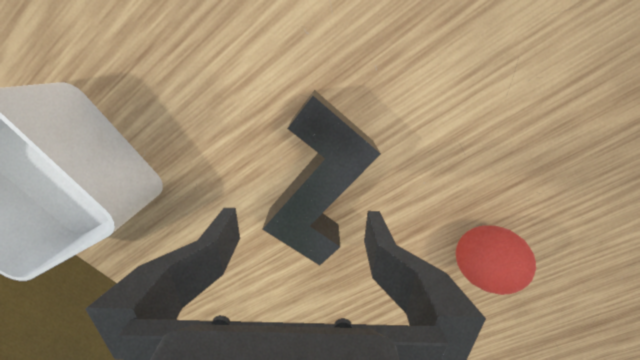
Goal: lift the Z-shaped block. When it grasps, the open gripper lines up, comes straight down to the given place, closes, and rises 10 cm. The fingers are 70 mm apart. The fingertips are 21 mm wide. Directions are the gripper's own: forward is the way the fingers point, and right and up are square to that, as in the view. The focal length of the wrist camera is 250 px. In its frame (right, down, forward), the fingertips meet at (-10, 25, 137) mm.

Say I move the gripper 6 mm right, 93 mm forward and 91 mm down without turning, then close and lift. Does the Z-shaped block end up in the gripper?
No

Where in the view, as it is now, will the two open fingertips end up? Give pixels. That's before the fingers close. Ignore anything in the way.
(282, 243) and (349, 244)
